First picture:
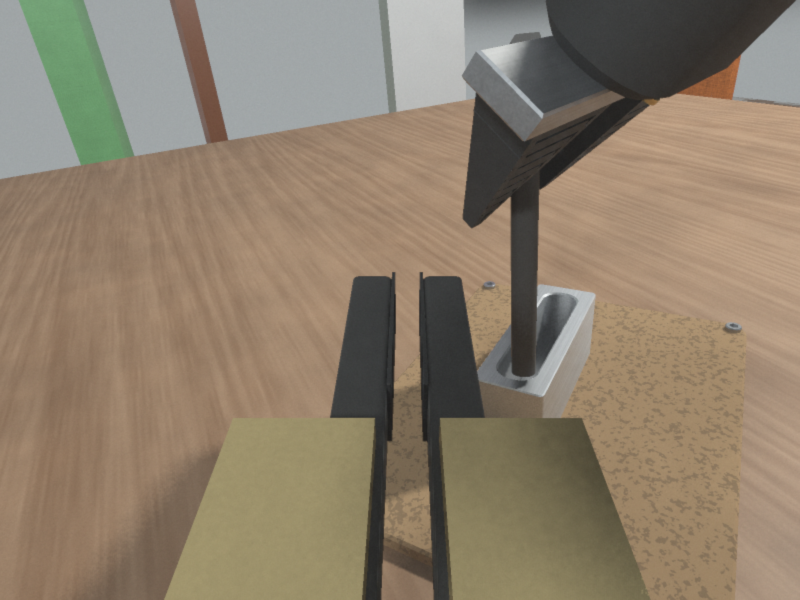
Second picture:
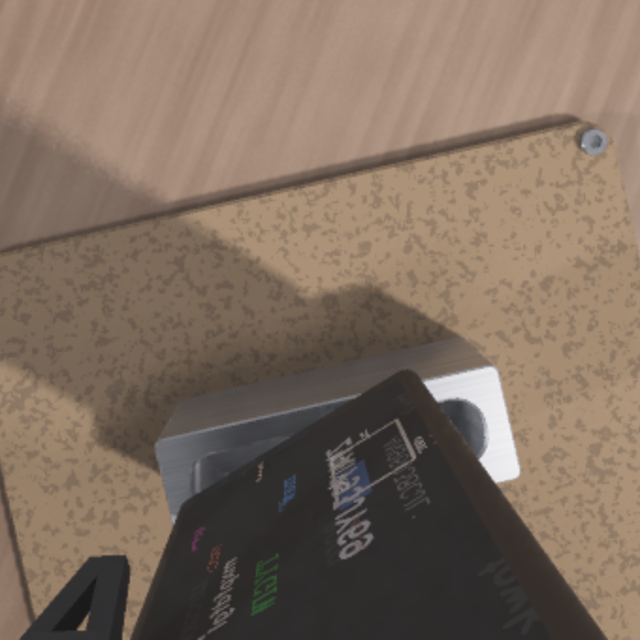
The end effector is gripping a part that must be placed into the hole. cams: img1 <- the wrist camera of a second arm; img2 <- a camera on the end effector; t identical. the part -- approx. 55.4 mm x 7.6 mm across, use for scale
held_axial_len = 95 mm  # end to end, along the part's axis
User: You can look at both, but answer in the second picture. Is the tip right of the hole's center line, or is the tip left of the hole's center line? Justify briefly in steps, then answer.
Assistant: Tip at (302, 451), hole at (337, 459)
Gap along the axis ≈ 2.6 mm
Pushed straight in, it lands at (302, 447)
Its miss has a component of 34.2 px left
Scale that way ≈ 4.93 px/mm
Offset = 34.2 / 4.93 = 6.9 mm
=> left
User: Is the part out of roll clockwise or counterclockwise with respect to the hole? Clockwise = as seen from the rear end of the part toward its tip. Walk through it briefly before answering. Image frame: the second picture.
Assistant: Across its tip, its midline runs from (183, 524) to (420, 380)
Matched to the hole, that would run from (167, 483) to (436, 420)
So it's rolled about 18° counterclockwise
=> counterclockwise
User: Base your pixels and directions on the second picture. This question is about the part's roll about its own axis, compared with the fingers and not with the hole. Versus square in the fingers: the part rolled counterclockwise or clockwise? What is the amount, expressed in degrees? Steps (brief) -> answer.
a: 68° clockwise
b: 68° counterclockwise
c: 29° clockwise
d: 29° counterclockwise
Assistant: Across its tip, its midline runs from (183, 524) to (420, 380)
Square in the fingers, that would run from (164, 456) to (440, 447)
So it's rolled about 29° counterclockwise
=> d
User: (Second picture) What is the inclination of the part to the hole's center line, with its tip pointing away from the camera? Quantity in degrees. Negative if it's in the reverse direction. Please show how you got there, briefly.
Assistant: If it were straight, the part would be seen about 20° from end-on
It's seen about 18° from end-on
Its rear end leans 20 - 18 = 2° toward the camera, so its tip points away from the camera
=> +2
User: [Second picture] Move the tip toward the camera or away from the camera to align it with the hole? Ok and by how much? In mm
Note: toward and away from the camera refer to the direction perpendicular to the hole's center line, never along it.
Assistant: away, 3.0 mm
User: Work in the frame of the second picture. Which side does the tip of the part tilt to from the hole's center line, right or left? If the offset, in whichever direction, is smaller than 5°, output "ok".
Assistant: ok
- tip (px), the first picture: (524, 331)
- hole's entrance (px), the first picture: (540, 330)
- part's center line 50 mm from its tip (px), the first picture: (525, 195)
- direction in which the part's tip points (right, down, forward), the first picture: [0.09, 0.88, 0.46]
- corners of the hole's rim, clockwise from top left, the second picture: (184, 461), (476, 395), (490, 458), (199, 524)
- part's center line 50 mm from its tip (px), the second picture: (305, 579)
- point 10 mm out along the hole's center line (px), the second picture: (340, 479)
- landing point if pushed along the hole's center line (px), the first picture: (524, 337)
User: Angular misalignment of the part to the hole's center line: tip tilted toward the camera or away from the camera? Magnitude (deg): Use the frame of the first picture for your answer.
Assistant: toward, 1°
